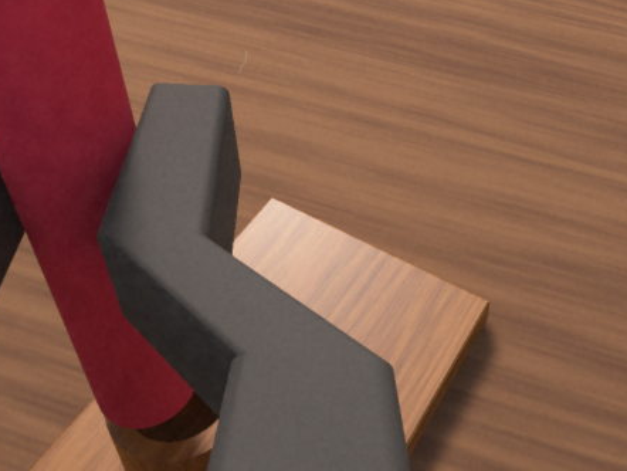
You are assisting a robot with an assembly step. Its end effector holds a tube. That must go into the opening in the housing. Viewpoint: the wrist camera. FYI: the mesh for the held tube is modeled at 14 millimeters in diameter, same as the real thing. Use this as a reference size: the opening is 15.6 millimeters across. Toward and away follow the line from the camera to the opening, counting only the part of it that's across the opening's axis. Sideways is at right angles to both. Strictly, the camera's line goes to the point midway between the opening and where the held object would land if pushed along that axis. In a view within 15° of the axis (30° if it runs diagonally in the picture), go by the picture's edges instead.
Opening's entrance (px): [179, 390]
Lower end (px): [147, 381]
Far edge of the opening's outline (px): [165, 347]
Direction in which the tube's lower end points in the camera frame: [-0.06, 0.75, 0.66]
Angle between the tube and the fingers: 90.0°
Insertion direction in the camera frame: [-0.06, 0.75, 0.66]
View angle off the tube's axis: 31.3°
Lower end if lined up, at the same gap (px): [175, 376]
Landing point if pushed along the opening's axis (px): [151, 394]

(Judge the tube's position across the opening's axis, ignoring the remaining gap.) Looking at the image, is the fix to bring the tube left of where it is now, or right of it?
The fix is to bring it right.

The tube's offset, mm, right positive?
-3.7 mm
